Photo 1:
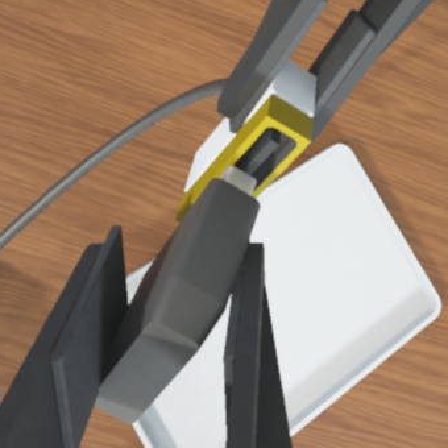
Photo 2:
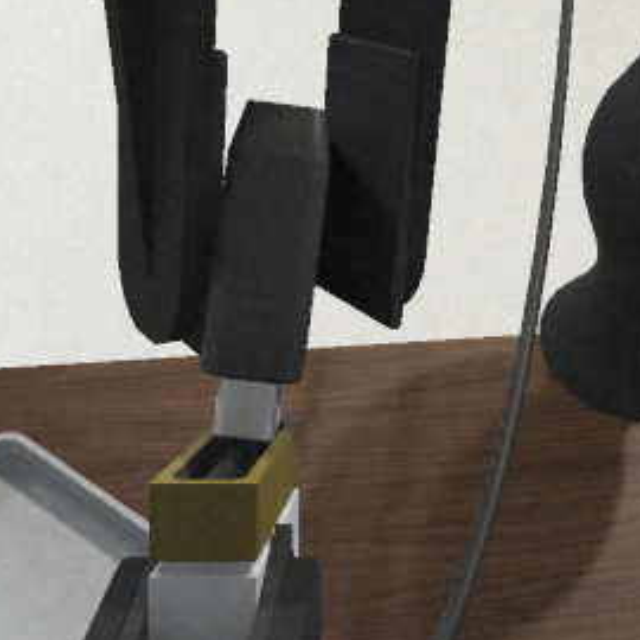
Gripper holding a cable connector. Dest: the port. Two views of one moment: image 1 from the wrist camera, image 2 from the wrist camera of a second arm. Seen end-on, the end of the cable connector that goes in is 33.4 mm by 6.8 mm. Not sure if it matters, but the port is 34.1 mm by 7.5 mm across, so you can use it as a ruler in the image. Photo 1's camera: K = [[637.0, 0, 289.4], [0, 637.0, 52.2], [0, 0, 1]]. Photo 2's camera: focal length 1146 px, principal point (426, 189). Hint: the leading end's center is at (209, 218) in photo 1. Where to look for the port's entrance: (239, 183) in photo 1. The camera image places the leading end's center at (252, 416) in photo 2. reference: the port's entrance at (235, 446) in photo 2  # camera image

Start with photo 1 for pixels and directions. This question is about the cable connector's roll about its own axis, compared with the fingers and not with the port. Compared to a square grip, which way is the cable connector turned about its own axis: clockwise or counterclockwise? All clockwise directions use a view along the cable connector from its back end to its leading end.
Clockwise
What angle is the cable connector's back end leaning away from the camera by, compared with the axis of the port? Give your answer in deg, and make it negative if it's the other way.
-1
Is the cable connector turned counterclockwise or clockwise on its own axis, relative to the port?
Counterclockwise
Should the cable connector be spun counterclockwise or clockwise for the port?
Clockwise
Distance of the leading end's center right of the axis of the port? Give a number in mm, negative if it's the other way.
-4.5
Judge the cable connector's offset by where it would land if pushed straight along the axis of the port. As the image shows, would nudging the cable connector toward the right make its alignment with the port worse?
No
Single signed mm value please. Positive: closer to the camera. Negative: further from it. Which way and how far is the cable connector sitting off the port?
-10.8
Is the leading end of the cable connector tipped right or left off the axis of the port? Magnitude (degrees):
Right, 7°
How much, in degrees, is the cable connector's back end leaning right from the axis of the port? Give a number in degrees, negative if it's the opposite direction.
-7
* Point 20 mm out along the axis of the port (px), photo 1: (222, 260)
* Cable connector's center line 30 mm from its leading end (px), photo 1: (157, 339)
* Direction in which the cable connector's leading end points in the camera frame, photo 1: [0.20, -0.48, 0.85]
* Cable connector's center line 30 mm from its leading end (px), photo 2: (282, 175)
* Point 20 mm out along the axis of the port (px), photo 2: (236, 269)
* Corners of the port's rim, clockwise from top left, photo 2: (168, 479), (228, 421), (286, 421), (244, 479)
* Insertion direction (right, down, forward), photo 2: [0.00, 1.00, -0.04]
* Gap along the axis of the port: 1.5 mm
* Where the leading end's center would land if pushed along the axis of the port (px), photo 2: (252, 429)
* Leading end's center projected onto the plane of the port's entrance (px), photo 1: (210, 213)
